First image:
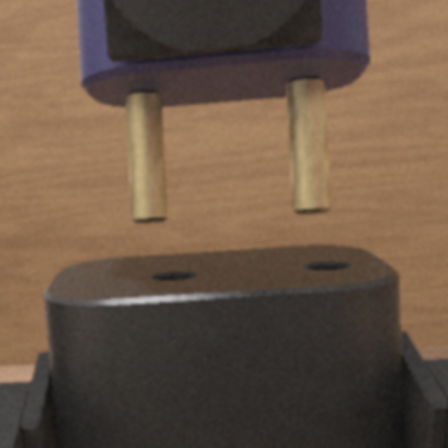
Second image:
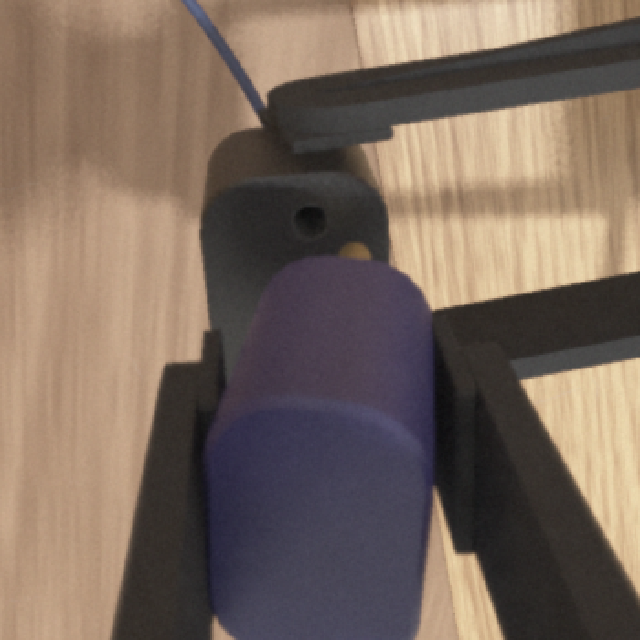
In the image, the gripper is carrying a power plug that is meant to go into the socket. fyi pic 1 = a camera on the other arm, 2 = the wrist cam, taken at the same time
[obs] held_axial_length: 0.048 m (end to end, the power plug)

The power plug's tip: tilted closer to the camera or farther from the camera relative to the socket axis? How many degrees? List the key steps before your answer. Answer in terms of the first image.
If it were straight, the power plug would be seen about 82° from end-on
It's seen about 93° from end-on
Its back end leans 93 - 82 = 11° farther from the camera, so its tip points closer to the camera
Answer: Closer, 11°
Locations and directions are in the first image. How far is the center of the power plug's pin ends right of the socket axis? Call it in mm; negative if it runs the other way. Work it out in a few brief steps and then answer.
Tip at (229, 218), socket at (250, 270)
Gap along the axis ≈ 7.4 mm
Pushed straight in, it lands at (233, 279)
Its miss has a component of 17.4 px left
Scale that way ≈ 8.29 px/mm
Offset = 17.4 / 8.29 = 2.1 mm
Answer: -2.1
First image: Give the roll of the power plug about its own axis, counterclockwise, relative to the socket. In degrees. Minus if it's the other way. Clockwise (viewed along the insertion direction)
-5
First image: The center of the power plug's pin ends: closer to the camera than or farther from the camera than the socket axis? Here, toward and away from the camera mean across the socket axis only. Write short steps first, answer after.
The first image: tip at (229, 218), socket at (250, 270)
The second image: tip at (351, 315), socket at (313, 279)
Let g be the gap along the axis, d the offset away from the first image's camera, and s the offset to the right in the first image
s ≈ -2.1 mm
In the first image it looks 6.3 mm out along the axis: 0.98 g + 0.2 d = 6.3
In the second image it looks 4.6 mm across the axis (right is positive): -0.99 d + 0.17 s = 4.6
Solving: g = 7.5 mm, d = -5.0 mm
Answer: Closer
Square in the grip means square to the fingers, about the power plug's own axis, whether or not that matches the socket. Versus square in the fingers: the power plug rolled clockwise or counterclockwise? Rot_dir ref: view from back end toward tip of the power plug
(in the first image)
Clockwise
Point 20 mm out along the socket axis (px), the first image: (241, 109)
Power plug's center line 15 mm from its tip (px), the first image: (222, 92)
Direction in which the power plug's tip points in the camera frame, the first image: [0.05, 1.00, -0.04]
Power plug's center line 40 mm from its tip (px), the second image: (320, 494)
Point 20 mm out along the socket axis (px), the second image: (324, 346)
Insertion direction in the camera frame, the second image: [0.05, -0.39, 0.92]
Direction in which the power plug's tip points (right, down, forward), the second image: [0.23, -0.38, 0.90]
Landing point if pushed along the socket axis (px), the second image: (346, 291)
